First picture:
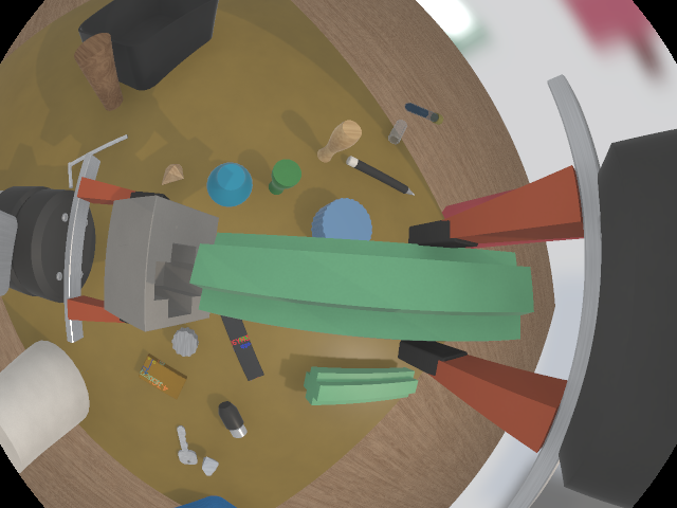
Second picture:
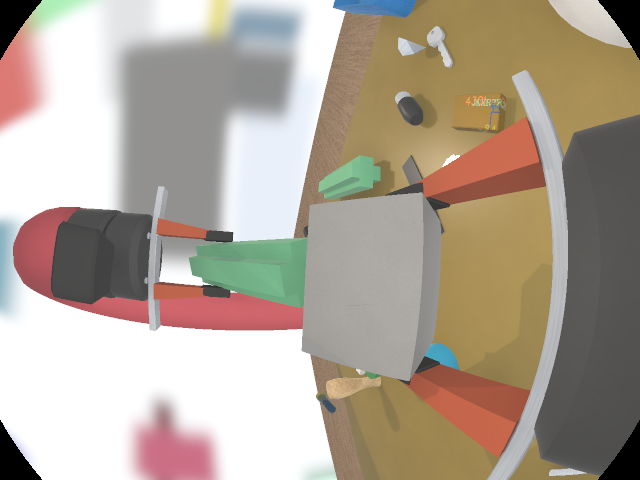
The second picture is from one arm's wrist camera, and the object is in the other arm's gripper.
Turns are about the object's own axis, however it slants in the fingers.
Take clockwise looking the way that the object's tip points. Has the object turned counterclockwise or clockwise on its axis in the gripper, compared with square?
Clockwise
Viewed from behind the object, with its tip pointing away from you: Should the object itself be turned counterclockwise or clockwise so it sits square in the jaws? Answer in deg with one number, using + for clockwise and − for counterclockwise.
-16
